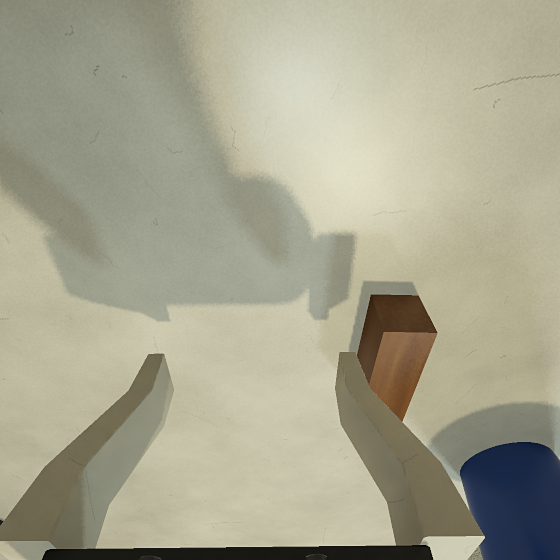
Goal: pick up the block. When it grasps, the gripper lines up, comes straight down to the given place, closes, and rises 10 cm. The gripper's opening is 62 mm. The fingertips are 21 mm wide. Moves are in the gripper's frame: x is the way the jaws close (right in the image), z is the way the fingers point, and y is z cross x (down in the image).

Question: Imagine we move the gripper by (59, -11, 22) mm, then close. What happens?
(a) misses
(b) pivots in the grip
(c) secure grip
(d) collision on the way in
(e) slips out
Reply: c

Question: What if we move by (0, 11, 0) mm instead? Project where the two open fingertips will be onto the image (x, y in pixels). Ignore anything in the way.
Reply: (174, 392) and (334, 390)

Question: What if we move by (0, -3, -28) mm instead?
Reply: (145, 438) and (350, 436)

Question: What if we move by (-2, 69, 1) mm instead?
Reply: (192, 465) and (320, 464)

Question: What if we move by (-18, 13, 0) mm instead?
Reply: (130, 394) and (289, 393)
